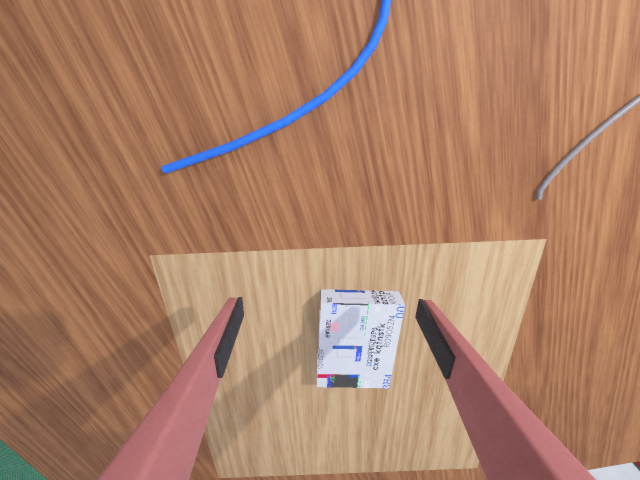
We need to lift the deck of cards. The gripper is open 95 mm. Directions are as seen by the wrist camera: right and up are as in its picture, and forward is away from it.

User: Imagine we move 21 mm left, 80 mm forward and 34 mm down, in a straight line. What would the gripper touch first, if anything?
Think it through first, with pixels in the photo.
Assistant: Path of the gripper's tip: (330, 307) to (301, 325)
Height above the table: 56 mm to -4 mm
After 59 mm, a finger hits the deck of cards at (377, 315).
Answer: The deck of cards

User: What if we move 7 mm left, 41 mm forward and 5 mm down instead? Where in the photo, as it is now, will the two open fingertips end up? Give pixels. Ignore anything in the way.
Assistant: (249, 299) and (387, 300)
